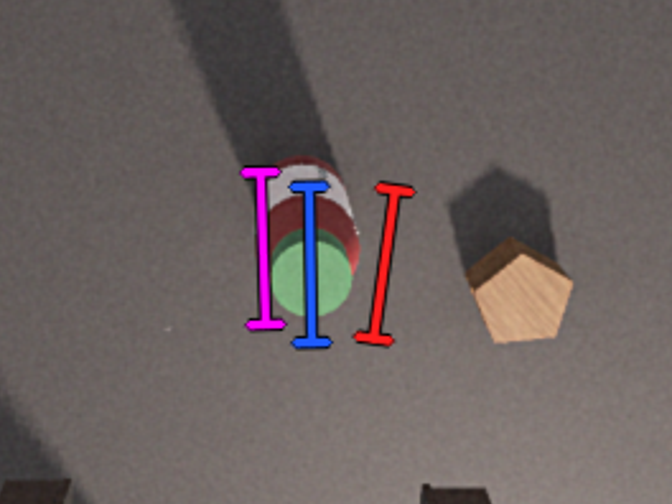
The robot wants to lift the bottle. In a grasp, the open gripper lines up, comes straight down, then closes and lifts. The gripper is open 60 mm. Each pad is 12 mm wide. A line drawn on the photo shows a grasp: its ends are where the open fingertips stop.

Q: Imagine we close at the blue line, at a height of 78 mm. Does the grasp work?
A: Yes.
